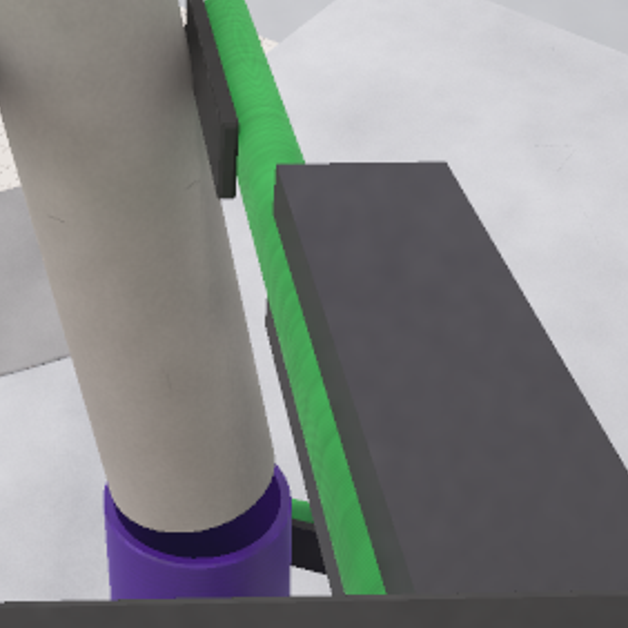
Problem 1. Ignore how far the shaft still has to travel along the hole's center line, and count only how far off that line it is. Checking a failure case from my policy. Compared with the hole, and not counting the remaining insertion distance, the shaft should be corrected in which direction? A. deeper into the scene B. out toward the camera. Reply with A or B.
A
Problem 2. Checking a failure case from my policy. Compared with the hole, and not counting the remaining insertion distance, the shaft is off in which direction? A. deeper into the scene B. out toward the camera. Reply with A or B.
B
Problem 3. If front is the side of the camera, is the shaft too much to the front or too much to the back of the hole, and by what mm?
Too much to the front, 2.8 mm.
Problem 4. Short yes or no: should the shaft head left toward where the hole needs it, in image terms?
No
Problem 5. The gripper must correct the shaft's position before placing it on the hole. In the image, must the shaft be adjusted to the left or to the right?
To the right
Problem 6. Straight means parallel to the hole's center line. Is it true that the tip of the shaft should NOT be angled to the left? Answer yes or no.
no
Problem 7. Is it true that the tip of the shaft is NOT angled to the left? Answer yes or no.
yes
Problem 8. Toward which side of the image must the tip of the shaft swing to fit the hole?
Left
